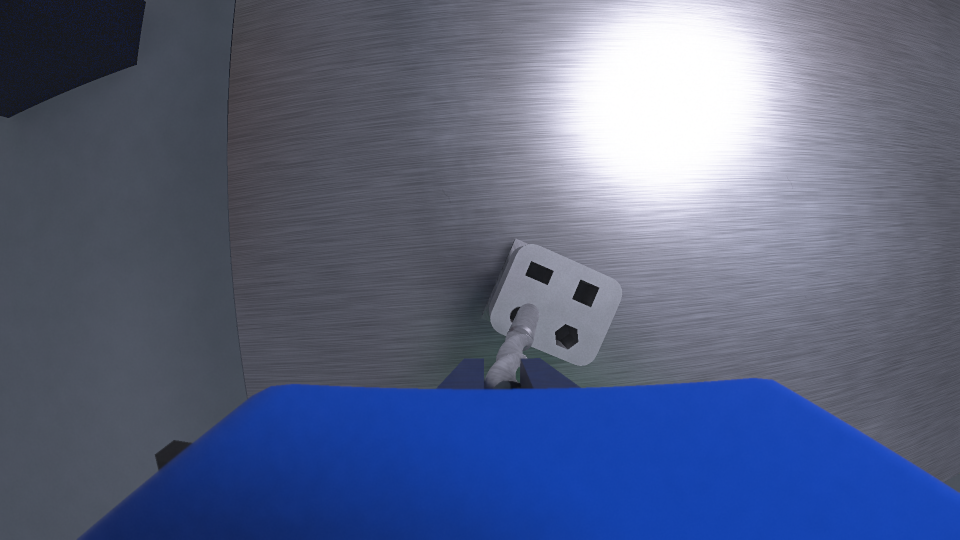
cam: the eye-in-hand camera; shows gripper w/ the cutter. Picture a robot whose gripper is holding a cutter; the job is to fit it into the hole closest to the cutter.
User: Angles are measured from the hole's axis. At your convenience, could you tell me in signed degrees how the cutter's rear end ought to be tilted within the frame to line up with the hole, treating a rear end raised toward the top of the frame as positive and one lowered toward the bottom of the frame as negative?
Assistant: +4.0°
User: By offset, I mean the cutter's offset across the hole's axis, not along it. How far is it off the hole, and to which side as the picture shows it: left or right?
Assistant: 2 mm to the right
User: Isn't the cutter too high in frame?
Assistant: Yes
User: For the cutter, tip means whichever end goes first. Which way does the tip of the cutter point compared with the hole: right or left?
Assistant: Right
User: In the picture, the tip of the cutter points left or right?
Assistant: right
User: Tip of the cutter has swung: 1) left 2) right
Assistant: 2
